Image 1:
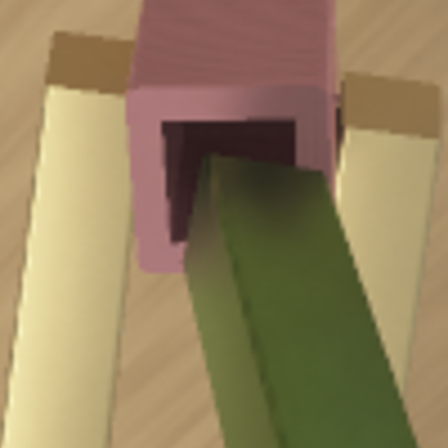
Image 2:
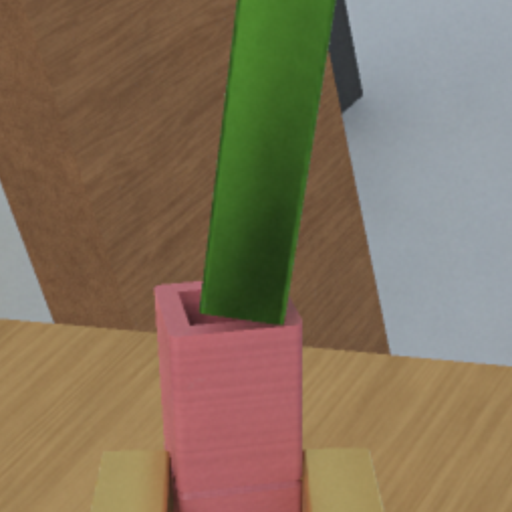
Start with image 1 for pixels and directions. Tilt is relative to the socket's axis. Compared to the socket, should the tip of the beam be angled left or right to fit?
Right.

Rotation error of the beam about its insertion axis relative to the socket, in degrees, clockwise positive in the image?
+14

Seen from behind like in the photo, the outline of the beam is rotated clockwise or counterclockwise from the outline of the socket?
clockwise

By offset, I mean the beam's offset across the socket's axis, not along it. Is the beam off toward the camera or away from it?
away

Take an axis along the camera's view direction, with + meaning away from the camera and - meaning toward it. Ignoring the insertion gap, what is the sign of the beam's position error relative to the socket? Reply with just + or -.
+

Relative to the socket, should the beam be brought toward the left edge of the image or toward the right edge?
It should be brought toward the left edge.

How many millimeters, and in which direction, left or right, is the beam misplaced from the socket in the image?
2.0 mm, right

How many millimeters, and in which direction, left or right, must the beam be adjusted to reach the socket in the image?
2.0 mm, left
